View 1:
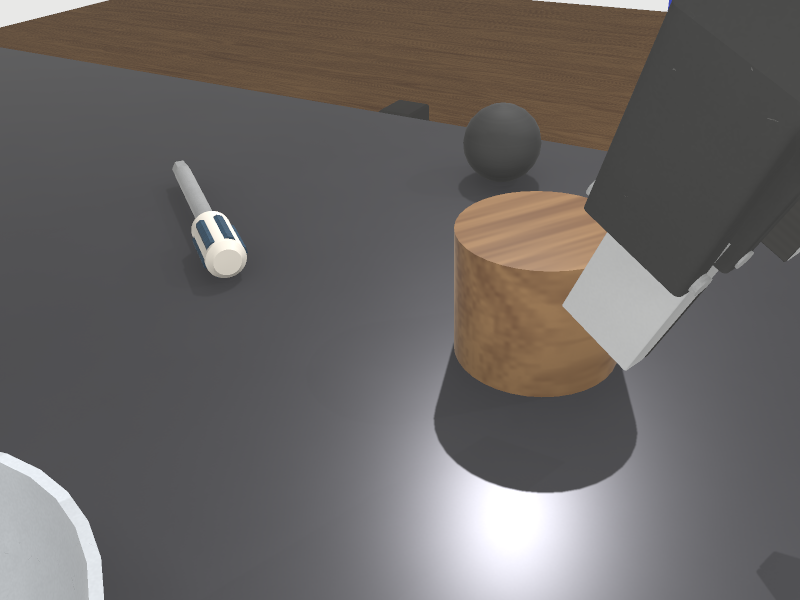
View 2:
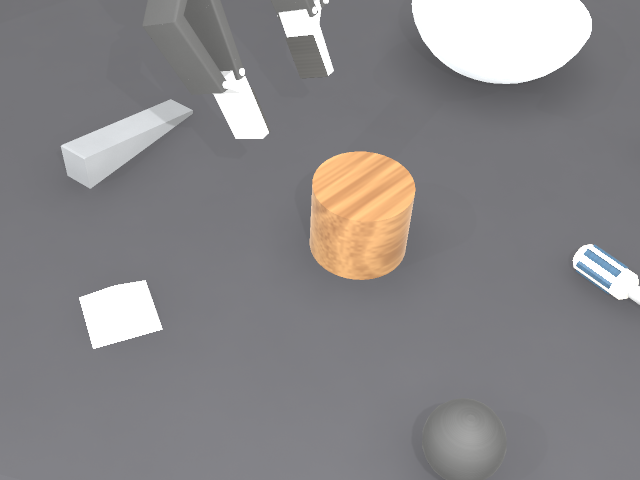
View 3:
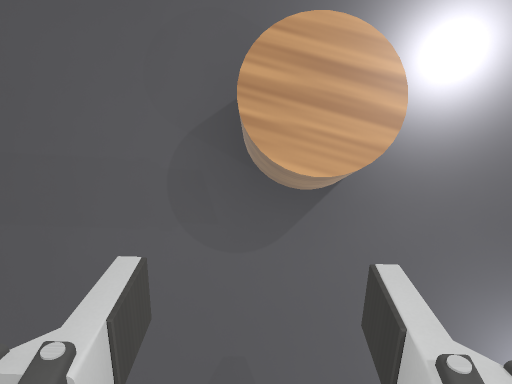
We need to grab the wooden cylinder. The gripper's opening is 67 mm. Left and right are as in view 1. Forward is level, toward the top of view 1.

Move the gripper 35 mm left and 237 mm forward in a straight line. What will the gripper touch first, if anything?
Nothing
